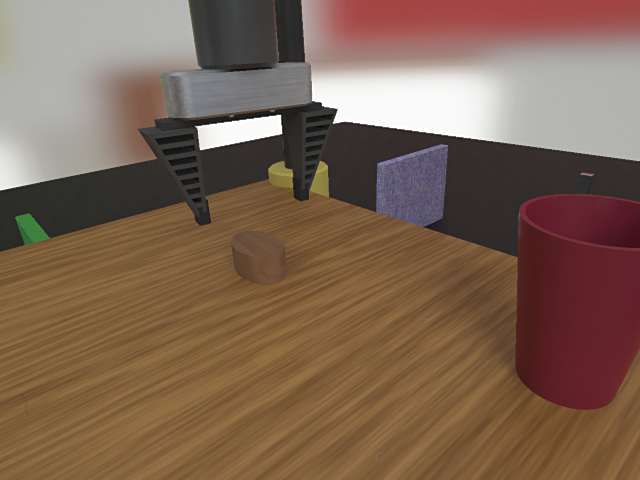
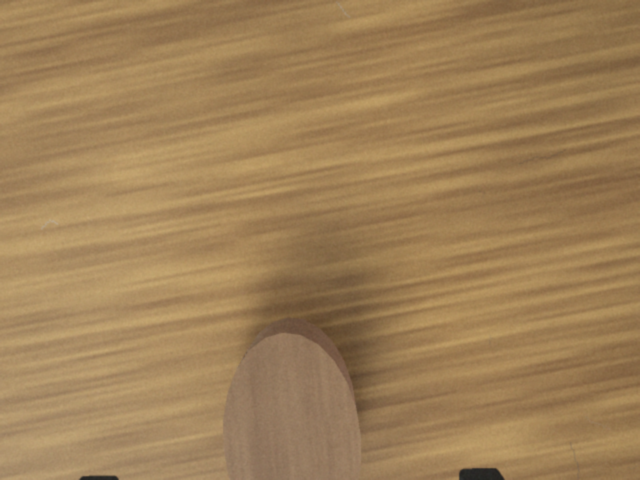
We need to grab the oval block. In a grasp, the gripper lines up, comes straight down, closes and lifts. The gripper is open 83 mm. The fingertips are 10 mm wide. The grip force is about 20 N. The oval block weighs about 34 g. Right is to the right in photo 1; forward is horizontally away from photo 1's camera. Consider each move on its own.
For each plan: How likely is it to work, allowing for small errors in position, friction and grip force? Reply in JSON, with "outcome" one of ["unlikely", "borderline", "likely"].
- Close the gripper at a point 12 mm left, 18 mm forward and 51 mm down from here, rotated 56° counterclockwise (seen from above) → {"outcome": "unlikely"}
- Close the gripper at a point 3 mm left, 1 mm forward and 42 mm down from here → {"outcome": "likely"}
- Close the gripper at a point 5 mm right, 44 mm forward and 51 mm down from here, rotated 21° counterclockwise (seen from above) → {"outcome": "unlikely"}
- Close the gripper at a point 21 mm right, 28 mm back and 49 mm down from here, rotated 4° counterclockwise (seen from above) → {"outcome": "unlikely"}
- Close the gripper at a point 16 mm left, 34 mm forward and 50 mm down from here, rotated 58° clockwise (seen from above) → {"outcome": "unlikely"}
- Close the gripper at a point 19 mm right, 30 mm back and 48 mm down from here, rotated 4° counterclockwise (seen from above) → {"outcome": "unlikely"}
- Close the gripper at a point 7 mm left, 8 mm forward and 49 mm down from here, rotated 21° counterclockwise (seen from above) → {"outcome": "likely"}
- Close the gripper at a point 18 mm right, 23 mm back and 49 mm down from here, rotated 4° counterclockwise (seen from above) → {"outcome": "borderline"}
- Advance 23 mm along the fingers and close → {"outcome": "unlikely"}
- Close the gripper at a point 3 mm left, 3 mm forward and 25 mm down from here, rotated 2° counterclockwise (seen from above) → {"outcome": "unlikely"}
